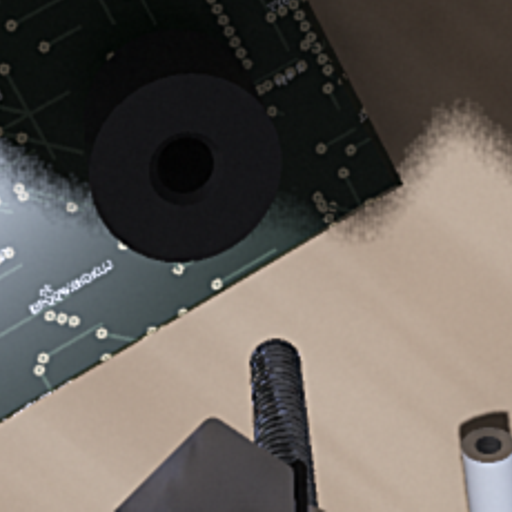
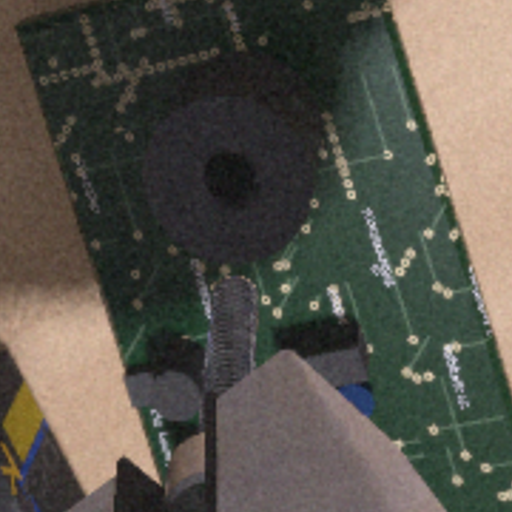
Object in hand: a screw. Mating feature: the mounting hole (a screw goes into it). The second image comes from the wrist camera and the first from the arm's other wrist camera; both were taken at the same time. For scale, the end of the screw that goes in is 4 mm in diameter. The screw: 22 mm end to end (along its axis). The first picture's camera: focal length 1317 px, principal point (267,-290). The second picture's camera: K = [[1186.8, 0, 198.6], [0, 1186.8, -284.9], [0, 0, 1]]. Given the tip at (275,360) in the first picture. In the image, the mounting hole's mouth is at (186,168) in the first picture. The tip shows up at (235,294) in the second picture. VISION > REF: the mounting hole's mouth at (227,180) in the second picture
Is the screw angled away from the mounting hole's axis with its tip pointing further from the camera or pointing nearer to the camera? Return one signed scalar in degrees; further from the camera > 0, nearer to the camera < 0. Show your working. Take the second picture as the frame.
If it were straight, the screw would be seen about 31° from end-on
It's seen about 38° from end-on
Its rear end leans 38 - 31 = 7° further from the camera, so its tip points nearer to the camera
Answer: -7

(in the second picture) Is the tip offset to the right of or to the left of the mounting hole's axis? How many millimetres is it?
Right, 3.7 mm

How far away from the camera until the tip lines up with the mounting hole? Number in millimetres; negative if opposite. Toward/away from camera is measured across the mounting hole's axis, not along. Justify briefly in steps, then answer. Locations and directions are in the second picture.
The second picture: tip at (235,294), mounting hole at (227,180)
The first picture: tip at (275,360), mounting hole at (186,168)
Let g be the gap along the axis, d the offset away from the second picture's camera, and s the offset to the right in the second picture
s ≈ 3.7 mm
In the second picture it looks 8.2 mm out along the axis: 0.45 g + 0.89 d - 0.03 s = 8.2
In the first picture it looks 15.2 mm out along the axis: 0.4 g - 0.32 d + 0.86 s = 15.2
Solving: g = 26.7 mm, d = -4.2 mm
Answer: 4.2
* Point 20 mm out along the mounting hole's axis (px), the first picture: (214,270)
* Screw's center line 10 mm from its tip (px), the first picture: (283,456)
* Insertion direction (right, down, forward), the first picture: [-0.17, -0.07, 0.98]
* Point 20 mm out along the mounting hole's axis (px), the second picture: (194,281)
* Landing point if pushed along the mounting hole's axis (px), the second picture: (270,156)
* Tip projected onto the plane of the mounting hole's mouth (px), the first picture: (225,207)

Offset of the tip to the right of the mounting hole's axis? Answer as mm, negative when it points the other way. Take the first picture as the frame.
2.4

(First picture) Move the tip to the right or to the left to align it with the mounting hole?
Left
